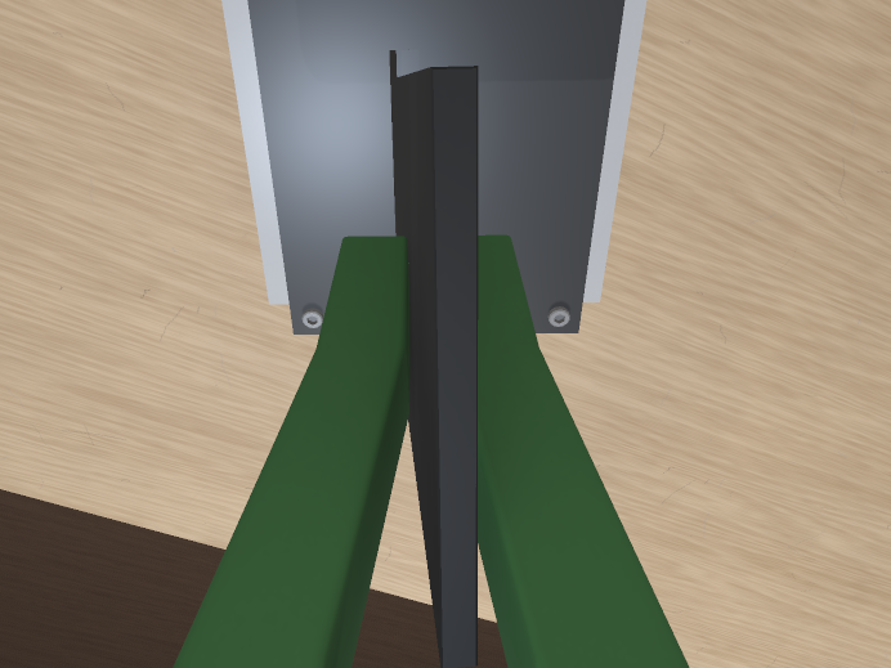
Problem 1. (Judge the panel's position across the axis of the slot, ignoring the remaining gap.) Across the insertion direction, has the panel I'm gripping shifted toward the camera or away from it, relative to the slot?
It has shifted away from the camera.
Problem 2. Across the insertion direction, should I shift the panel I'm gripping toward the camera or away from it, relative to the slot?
I should shift it toward the camera.
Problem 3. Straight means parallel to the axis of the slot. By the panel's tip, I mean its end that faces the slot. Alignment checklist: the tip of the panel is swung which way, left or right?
left
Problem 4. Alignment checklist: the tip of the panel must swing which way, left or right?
right
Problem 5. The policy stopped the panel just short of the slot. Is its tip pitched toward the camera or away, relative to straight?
Its tip is pitched away from the camera.
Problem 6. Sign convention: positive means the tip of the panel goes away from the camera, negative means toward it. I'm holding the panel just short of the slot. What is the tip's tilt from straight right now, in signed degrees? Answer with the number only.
17
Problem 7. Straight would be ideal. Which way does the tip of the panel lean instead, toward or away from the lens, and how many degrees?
Away from the lens, 17°
